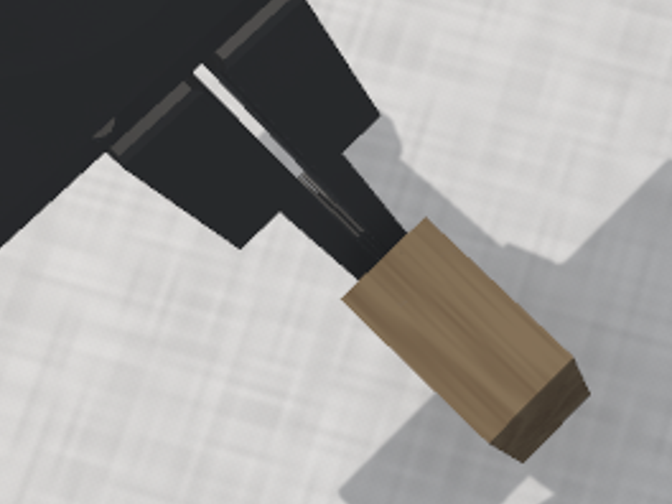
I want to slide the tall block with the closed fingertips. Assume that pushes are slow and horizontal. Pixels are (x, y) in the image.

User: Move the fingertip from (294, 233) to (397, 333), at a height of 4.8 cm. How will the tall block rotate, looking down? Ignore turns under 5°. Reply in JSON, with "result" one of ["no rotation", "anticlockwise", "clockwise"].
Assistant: {"result": "anticlockwise"}
